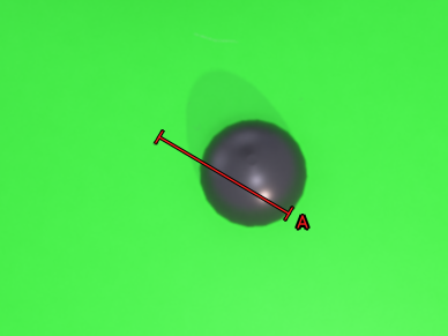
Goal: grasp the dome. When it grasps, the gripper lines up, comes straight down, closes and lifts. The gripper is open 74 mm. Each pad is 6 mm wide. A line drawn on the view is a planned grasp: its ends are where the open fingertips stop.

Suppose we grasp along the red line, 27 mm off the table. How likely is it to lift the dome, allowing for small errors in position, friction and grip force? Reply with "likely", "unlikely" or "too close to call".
unlikely
